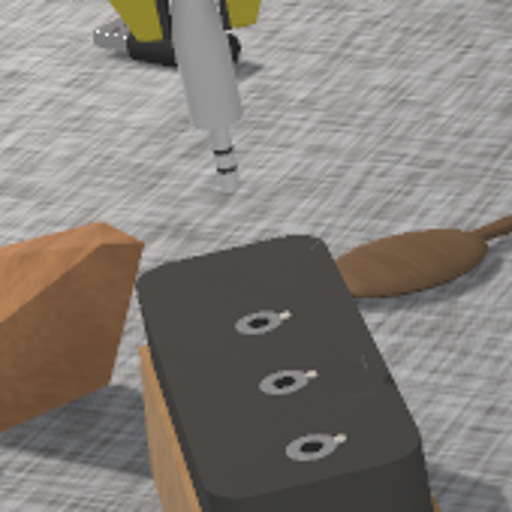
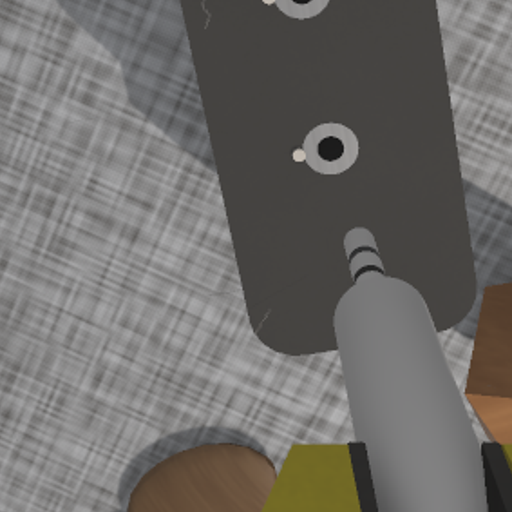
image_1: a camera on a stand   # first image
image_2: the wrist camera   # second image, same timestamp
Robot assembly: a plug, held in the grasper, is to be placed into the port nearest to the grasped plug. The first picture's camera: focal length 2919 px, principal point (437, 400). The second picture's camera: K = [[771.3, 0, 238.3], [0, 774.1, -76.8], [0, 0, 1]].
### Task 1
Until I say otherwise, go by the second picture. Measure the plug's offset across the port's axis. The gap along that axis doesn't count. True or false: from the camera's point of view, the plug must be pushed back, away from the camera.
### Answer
True

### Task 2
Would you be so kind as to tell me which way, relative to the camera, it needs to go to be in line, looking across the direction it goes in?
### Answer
Away from the camera

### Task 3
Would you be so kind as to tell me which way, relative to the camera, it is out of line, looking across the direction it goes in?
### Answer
Toward the camera

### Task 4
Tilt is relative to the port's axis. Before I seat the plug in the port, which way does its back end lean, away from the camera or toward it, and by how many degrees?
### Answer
Toward the camera, by 3 degrees.

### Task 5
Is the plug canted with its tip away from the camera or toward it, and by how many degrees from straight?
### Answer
Tip away from the camera, 3°
